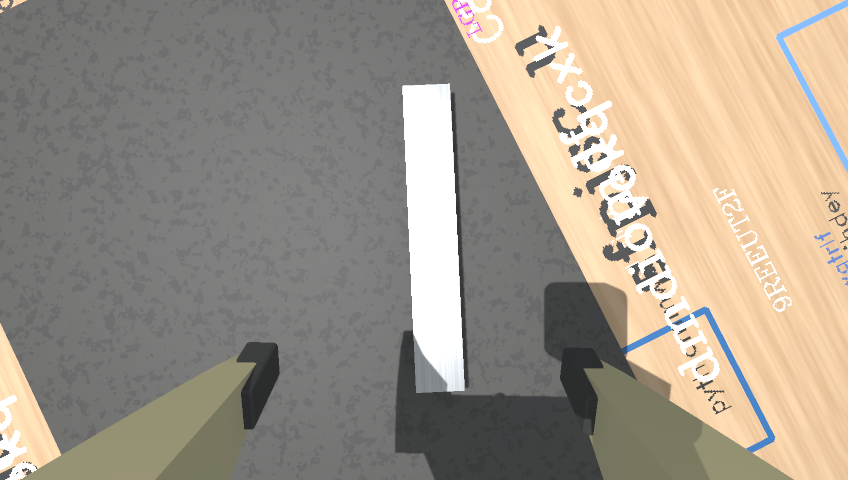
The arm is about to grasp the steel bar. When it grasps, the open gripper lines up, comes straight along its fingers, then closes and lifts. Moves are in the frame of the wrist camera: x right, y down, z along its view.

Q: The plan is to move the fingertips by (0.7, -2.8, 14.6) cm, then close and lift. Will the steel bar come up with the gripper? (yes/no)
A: yes

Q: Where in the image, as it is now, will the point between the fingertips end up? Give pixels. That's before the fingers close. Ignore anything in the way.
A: (436, 243)

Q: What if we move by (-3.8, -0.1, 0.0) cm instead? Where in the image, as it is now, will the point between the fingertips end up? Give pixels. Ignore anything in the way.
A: (265, 359)

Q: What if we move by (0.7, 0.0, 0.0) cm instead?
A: (448, 361)

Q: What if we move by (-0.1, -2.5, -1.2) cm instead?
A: (415, 260)

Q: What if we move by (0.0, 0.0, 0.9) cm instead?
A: (420, 353)

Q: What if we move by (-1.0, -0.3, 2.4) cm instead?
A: (387, 333)

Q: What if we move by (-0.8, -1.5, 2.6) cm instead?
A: (394, 290)

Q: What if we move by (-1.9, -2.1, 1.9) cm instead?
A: (353, 272)
